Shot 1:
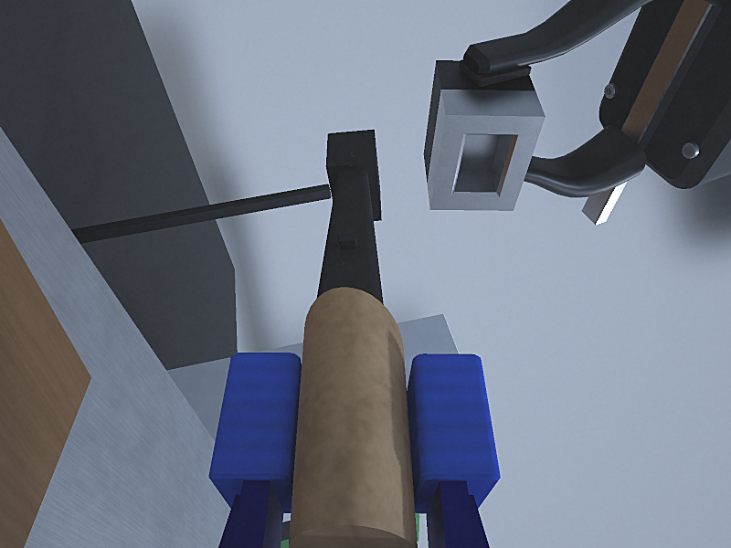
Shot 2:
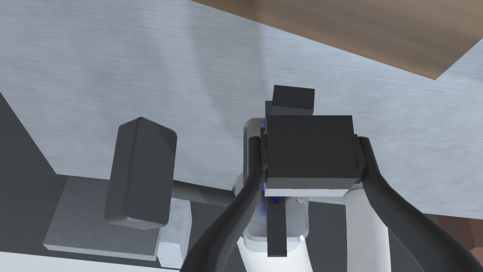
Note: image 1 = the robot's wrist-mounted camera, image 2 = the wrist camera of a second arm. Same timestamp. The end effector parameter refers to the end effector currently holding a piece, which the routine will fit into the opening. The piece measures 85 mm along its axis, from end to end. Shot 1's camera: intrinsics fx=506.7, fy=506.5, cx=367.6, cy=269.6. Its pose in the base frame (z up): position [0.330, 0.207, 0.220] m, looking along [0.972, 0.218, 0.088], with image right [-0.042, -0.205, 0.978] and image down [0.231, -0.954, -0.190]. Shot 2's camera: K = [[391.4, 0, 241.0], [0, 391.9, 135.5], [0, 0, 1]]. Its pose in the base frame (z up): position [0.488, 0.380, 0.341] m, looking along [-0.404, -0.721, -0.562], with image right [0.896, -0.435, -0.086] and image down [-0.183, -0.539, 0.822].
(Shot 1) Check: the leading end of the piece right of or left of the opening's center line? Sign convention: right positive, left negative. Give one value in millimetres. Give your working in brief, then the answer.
Leading end at [355, 160], opening at [482, 167]
Gap along the axis ≈ 0.2 mm
Pushed straight in, it lands at [355, 159]
Its miss has a component of 125.8 px left
Scale that way ≈ 4.1 px/mm
Offset = 125.8 / 4.1 = 30.7 mm
Answer: -30.7

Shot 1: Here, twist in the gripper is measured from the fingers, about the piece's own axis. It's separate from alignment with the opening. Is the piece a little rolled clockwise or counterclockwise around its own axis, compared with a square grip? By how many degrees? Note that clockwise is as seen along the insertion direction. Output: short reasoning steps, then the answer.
Across its leading end, its midline runs from [334, 161] to [376, 158]
Square in the fingers, that would run from [334, 160] to [376, 160]
So it's rolled about 7° counterclockwise
Answer: Counterclockwise, 7 degrees

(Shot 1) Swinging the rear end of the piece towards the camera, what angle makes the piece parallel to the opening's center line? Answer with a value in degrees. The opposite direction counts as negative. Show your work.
Leading end at [355, 160]
50 mm back along its center line: [355, 336]
If it were straight, that would be at [352, 336]
The difference has a component of 0.4 px away from the camera
At about 3.05 px/mm, that's 0.4 / 3.05 = 0.1 mm
Its rear end leans asin(0.1 / 50) = 0° that way
Answer: 0

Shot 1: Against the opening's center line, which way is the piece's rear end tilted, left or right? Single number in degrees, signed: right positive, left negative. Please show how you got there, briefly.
Leading end at [355, 160]
50 mm back along its center line: [355, 336]
If it were straight, that would be at [352, 336]
The difference has a component of 3.3 px right
At about 5.45 px/mm, that's 3.3 / 5.45 = 0.6 mm
Its rear end leans asin(0.6 / 50) = 1° that way, so its leading end points left
Answer: 1

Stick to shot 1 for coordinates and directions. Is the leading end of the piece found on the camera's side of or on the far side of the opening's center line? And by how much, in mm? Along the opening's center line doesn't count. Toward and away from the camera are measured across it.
Camera's side, 7.6 mm

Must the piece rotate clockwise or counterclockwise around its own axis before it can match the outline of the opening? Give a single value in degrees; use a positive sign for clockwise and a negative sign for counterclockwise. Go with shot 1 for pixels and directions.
7

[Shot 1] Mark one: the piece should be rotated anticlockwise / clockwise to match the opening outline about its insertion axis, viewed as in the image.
clockwise
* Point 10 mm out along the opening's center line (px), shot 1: [488, 195]
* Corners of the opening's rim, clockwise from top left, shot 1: [466, 136], [513, 137], [496, 194], [454, 194]
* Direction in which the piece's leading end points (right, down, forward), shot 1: [-0.02, -0.78, 0.63]
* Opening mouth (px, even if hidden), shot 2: [301, 168]
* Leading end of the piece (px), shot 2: [293, 97]
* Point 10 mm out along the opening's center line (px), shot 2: [298, 175]
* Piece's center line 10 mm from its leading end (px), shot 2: [291, 108]
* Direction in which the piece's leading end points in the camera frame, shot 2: [-0.01, -0.40, -0.92]
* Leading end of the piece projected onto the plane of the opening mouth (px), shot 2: [293, 96]
